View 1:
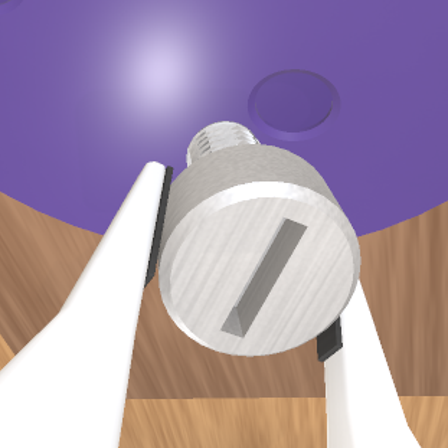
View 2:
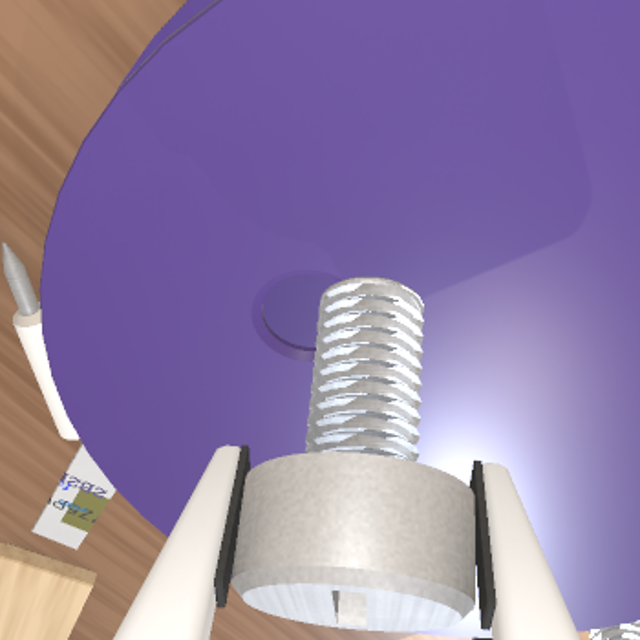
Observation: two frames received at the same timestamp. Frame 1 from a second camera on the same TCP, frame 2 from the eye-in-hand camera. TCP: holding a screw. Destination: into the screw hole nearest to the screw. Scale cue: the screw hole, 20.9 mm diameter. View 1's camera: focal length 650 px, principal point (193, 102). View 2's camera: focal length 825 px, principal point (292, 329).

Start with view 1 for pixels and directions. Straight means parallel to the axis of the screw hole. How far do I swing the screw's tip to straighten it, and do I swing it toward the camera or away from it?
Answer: 19°, toward the camera
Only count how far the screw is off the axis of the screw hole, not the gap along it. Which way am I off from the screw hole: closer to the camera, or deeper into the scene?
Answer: Deeper into the scene.
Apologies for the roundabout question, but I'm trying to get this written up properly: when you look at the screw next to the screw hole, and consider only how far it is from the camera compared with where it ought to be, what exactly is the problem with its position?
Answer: It's too far from the camera
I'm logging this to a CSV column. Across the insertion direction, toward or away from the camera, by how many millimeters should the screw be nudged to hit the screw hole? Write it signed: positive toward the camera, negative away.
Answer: 7
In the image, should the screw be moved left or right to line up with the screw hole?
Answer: Right
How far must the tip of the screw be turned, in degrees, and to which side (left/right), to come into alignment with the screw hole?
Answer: 11 degrees, right
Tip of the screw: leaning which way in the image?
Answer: Left
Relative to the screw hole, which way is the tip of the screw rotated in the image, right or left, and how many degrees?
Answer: Left, 11 degrees
